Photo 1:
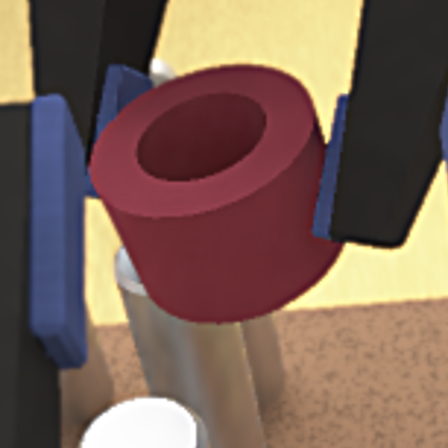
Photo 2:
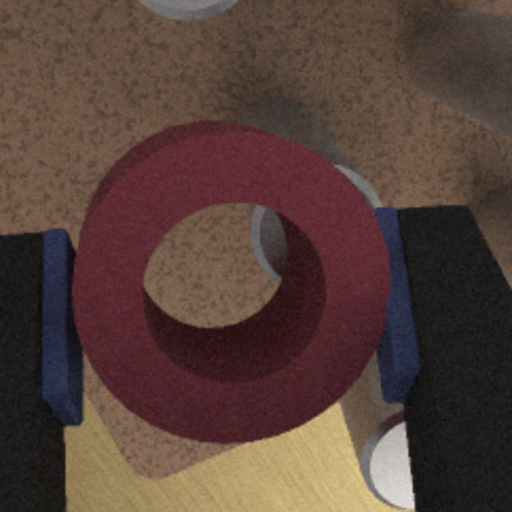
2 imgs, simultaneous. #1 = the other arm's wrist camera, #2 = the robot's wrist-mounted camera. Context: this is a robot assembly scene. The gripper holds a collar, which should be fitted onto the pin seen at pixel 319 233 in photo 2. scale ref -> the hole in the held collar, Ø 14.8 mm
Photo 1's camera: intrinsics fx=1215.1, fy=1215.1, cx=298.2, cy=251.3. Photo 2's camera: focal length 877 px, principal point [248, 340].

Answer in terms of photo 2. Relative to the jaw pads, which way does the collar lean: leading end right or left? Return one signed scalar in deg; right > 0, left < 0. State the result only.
-6
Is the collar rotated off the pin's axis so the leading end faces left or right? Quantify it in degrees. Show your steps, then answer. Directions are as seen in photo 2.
Leading end at [212, 254]
10 mm back along its center line: [225, 277]
If it were straight, that would be at [213, 287]
The difference has a component of 13.7 px right
At about 11.43 px/mm, that's 13.7 / 11.43 = 1.2 mm
Its tail end leans asin(1.2 / 10) = 7° that way, so its leading end points left
Answer: 7° left
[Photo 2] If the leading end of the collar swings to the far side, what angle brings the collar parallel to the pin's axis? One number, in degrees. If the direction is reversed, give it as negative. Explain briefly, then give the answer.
If it were straight, the collar would be seen about 17° from end-on
It's seen about 13° from end-on
Its tail end leans 17 - 13 = 4° to the near side, so its leading end points to the far side
Answer: -4
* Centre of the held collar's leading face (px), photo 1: [244, 244]
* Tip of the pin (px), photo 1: [166, 251]
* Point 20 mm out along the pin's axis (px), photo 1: [131, 118]
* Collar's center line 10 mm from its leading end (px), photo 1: [219, 181]
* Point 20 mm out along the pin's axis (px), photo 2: [349, 299]
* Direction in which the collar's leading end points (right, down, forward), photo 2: [-0.15, -0.29, 0.95]
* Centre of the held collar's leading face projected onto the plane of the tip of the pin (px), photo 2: [212, 245]
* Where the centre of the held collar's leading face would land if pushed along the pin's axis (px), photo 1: [248, 263]
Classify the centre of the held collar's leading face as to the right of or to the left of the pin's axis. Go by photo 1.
Right
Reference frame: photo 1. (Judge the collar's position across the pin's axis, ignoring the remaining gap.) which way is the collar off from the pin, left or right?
right
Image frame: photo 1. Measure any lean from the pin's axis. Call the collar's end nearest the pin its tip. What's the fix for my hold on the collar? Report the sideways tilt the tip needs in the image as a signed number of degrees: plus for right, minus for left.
-8°
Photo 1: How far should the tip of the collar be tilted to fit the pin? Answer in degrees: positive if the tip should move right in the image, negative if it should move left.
-8°
